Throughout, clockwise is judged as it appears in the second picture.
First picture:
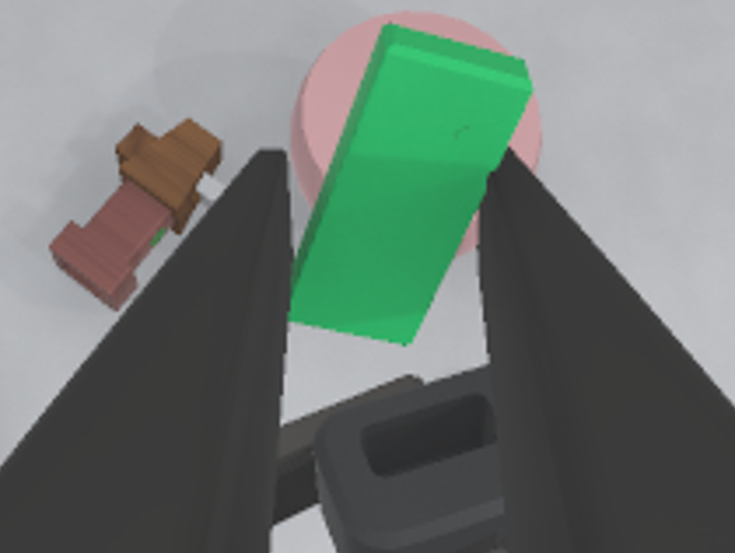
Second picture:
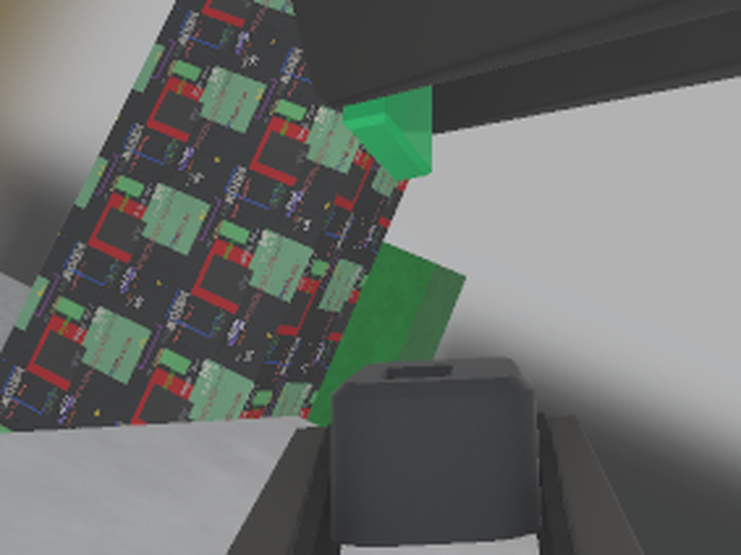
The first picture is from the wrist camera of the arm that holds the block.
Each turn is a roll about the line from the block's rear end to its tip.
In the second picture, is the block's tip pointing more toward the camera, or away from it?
toward

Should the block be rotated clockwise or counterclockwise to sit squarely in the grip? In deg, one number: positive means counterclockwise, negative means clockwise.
+3
